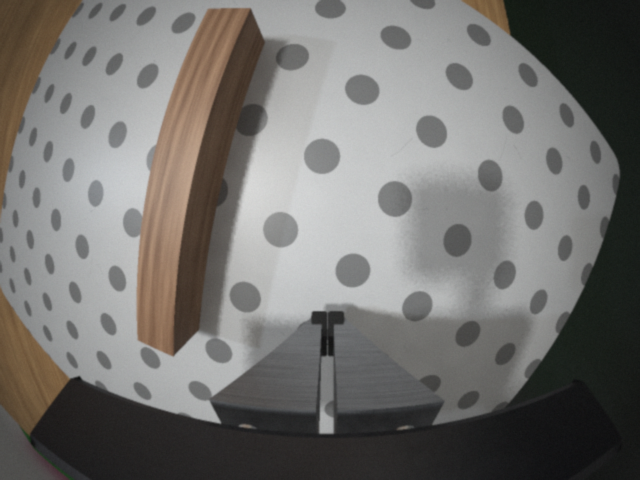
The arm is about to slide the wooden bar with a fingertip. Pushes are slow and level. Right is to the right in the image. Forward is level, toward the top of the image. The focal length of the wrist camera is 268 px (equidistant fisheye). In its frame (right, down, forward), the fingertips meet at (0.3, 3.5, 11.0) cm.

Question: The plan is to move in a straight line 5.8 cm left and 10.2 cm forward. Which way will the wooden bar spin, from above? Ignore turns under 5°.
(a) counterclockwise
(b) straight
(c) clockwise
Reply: a

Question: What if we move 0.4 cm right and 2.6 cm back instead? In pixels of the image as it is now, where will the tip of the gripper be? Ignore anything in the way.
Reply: (335, 371)
